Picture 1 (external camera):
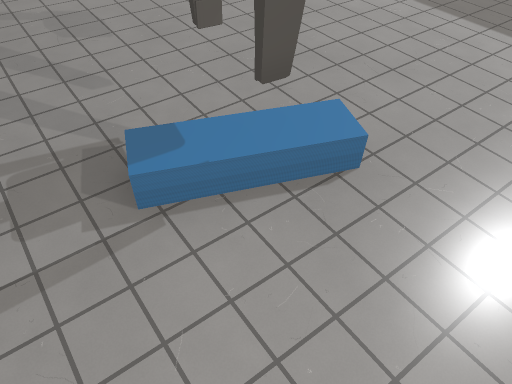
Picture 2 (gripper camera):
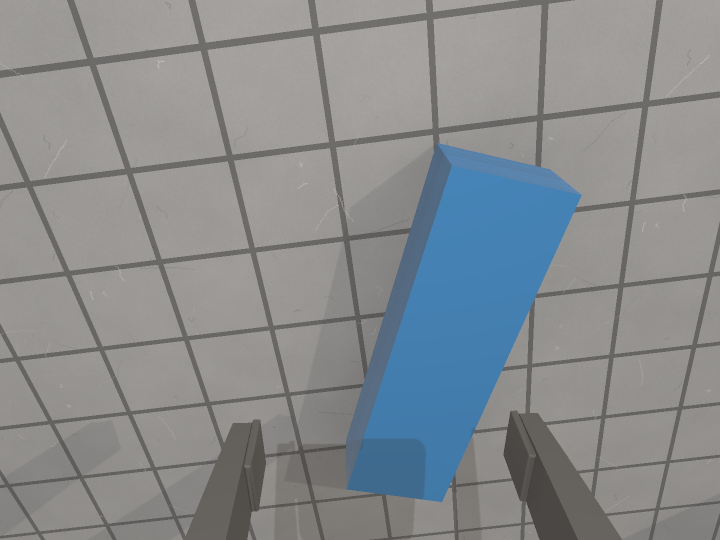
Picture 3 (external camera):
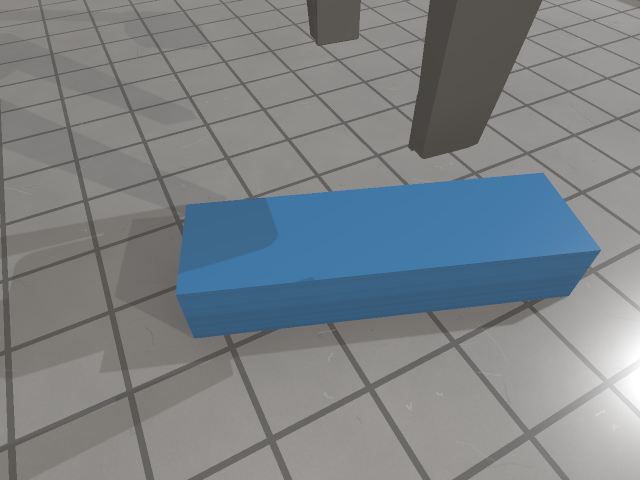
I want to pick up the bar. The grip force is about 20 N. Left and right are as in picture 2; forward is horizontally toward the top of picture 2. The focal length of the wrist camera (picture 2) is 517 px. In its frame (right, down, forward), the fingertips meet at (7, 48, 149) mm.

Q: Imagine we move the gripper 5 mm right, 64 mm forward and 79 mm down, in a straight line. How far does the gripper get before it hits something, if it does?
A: About 52 mm
